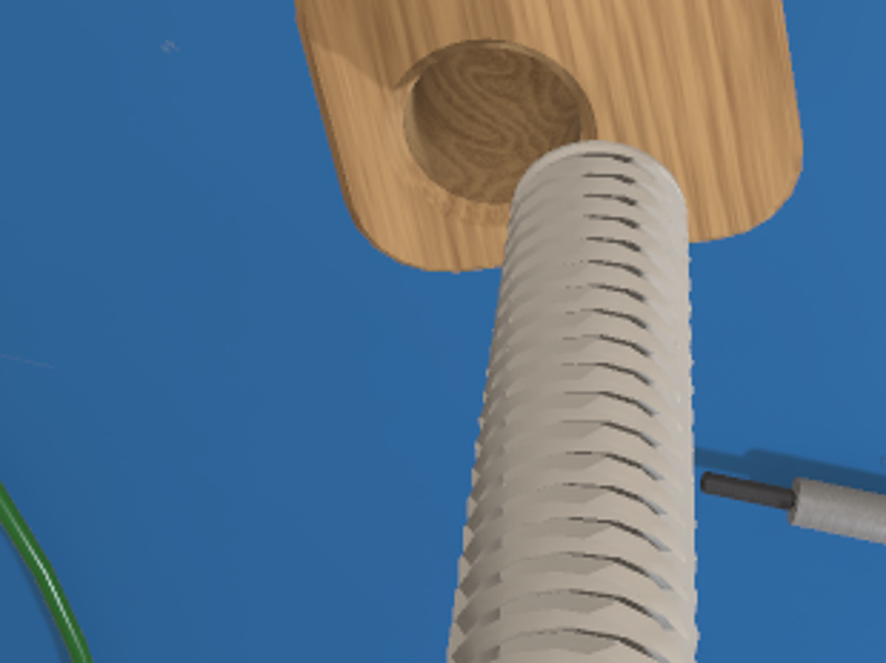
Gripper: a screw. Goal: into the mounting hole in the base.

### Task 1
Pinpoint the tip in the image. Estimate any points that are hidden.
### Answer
(599, 210)
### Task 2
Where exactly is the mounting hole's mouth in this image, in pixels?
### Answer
(490, 135)
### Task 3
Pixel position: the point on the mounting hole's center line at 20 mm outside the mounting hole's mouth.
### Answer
(472, 229)
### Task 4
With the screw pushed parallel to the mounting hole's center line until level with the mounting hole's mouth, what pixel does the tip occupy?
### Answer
(603, 151)
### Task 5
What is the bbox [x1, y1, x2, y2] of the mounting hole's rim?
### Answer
[401, 54, 580, 212]
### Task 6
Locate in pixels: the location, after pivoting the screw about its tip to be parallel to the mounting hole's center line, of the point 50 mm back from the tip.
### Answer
(576, 536)
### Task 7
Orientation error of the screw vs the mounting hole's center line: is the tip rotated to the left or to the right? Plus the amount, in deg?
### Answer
left, 0.6°
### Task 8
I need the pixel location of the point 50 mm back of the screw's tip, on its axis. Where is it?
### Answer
(577, 569)
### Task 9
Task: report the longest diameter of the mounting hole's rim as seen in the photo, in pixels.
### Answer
180 px
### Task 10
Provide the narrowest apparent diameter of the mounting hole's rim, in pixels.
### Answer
156 px
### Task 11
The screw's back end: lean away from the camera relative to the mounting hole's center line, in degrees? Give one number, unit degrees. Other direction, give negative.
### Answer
4.0
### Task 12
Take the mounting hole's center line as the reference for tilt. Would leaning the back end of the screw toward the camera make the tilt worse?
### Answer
No
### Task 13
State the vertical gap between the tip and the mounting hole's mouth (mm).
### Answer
13 mm
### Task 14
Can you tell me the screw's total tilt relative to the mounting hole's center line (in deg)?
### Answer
4.1°
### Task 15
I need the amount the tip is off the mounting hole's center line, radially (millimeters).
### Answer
13 mm
